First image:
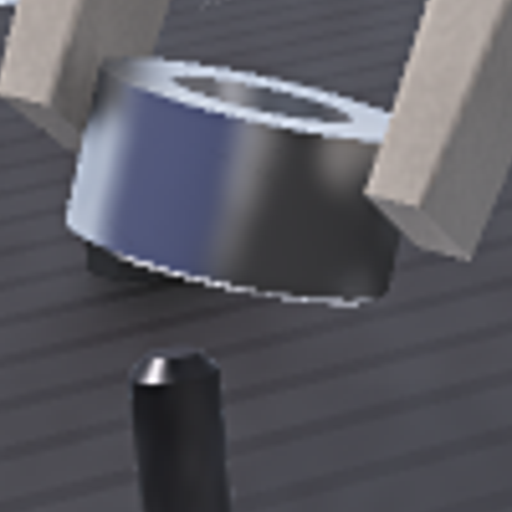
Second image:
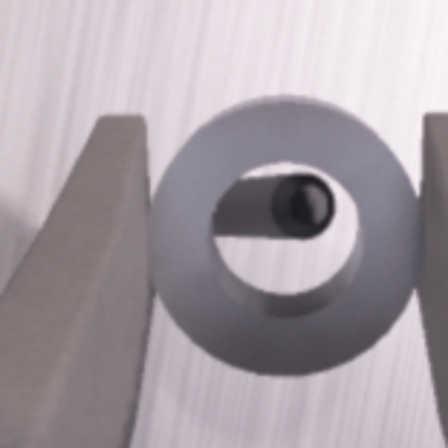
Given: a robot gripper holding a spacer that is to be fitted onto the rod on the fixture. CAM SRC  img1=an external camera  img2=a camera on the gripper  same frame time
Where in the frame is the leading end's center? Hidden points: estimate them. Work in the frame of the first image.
(226, 257)
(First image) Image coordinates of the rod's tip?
(171, 352)
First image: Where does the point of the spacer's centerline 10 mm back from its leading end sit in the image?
(256, 123)
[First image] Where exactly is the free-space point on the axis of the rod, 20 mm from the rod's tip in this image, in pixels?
(143, 80)
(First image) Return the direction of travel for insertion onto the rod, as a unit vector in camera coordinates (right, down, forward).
[0.11, 0.96, 0.26]
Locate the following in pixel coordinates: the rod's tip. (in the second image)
(308, 206)
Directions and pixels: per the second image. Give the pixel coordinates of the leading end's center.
(285, 222)
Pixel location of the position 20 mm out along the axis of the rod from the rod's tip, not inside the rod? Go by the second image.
(379, 204)
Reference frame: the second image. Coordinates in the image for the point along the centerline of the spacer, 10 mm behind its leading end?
(285, 238)
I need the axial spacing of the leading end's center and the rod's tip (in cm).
0.66 cm
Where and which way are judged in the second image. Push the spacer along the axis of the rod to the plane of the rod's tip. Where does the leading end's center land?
(265, 222)
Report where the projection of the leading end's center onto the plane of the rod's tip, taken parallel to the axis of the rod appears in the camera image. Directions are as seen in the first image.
(234, 346)
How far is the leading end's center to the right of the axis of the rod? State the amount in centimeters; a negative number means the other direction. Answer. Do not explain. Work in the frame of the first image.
0.46
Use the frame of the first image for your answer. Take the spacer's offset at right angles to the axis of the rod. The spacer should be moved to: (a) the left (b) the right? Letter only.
a
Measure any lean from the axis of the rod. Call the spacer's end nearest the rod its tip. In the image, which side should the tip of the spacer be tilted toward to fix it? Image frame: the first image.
Right
